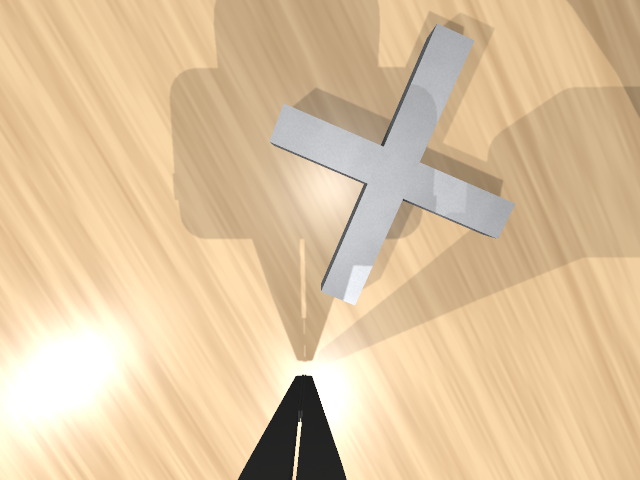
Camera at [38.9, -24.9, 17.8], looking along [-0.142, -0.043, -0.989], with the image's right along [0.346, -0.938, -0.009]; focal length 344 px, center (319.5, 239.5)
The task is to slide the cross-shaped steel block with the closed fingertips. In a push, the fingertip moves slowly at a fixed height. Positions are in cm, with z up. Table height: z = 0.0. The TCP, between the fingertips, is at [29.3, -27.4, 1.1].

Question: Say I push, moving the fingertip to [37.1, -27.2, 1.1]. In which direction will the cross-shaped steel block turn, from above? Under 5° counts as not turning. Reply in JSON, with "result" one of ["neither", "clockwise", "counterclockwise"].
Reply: {"result": "neither"}
